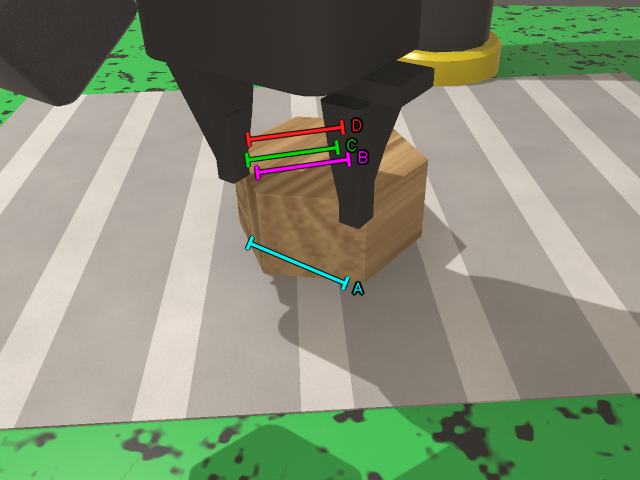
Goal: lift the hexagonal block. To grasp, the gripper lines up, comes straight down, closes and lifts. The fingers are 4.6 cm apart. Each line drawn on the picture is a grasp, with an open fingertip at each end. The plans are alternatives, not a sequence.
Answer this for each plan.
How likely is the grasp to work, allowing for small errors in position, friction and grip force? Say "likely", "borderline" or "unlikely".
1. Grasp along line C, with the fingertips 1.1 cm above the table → unlikely
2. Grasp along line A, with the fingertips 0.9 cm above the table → unlikely
